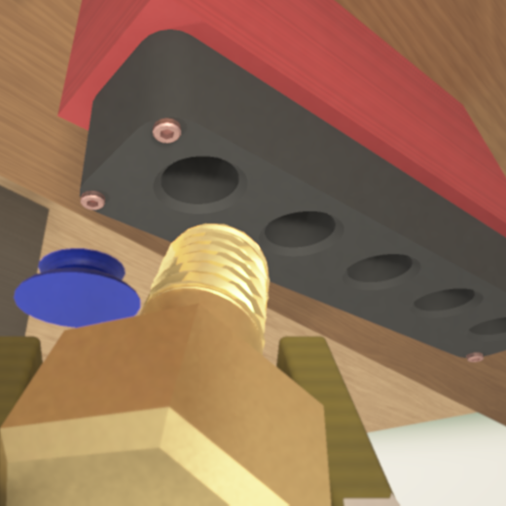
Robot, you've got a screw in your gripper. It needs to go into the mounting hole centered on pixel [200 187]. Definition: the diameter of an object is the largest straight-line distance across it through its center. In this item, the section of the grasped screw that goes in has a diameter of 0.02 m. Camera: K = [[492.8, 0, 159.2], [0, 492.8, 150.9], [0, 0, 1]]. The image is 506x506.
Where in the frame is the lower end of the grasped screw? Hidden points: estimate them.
(216, 268)

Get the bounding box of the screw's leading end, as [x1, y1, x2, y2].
[170, 225, 265, 308]

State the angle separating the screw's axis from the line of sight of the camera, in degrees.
33°

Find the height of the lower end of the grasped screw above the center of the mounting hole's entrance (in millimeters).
35.3 mm

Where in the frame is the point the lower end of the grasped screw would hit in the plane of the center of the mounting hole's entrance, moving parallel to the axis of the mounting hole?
(206, 134)

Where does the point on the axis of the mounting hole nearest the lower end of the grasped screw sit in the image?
(207, 313)

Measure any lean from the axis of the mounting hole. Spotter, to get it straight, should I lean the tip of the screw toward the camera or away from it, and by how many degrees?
Toward the camera, 30°

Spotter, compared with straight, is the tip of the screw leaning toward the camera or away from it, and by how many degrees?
Away from the camera, 30°

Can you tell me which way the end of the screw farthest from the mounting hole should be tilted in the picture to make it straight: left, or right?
Right

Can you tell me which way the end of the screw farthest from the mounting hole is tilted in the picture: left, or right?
Left

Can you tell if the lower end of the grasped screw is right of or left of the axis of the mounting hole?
Right

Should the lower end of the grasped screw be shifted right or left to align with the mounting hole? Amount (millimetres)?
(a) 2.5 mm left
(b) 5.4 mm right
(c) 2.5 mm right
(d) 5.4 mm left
a

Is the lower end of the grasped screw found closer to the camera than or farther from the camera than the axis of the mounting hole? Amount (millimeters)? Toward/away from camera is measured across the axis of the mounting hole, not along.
Closer, 20.3 mm

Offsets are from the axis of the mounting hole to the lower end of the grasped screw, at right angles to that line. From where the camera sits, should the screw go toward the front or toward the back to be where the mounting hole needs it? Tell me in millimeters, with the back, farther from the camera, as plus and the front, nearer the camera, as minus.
+20.3 mm
